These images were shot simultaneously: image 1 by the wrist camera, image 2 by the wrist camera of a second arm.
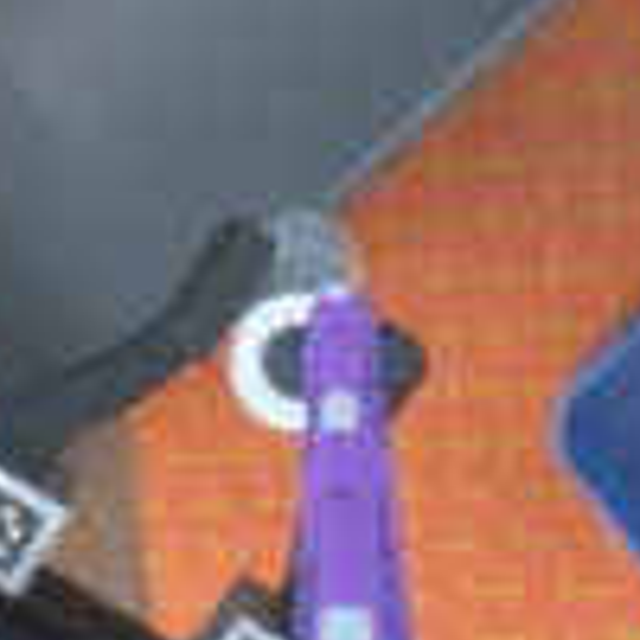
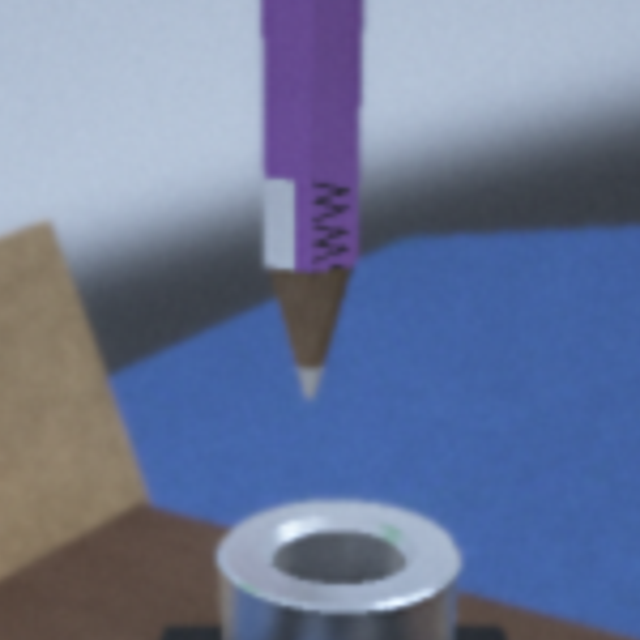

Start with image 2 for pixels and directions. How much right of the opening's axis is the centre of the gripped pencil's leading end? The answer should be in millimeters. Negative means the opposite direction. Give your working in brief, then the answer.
Leading end at (310, 397), opening at (339, 547)
Gap along the axis ≈ 8.5 mm
Pushed straight in, it lands at (309, 485)
Its miss has a component of 30.4 px left
Scale that way ≈ 11.27 px/mm
Offset = 30.4 / 11.27 = 2.7 mm
Final answer: -2.7

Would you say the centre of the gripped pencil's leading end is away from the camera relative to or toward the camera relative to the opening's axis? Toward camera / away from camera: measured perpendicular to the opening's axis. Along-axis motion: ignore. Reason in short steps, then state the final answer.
Image 2: leading end at (310, 397), opening at (339, 547)
Image 1: leading end at (339, 293), opening at (299, 365)
Let g be the gap along the axis, d the offset away from image 2's camera, and s the offset to the right in image 2
s ≈ -2.7 mm
In image 2 it looks 13.5 mm out along the axis: 0.9 g + 0.44 d + 0.01 s = 13.5
In image 1 it looks -9.7 mm out along the axis: 0.27 g - 0.81 d + 0.53 s = -9.7
Solving: g = 8.6 mm, d = 13.1 mm
Final answer: away
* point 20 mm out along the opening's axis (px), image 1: (297, 406)
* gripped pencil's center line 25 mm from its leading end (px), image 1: (341, 342)
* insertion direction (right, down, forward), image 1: [0.00, -0.47, 0.88]
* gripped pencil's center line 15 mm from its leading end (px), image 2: (311, 219)
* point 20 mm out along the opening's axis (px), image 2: (344, 301)
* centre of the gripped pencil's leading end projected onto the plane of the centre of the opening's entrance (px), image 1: (338, 278)
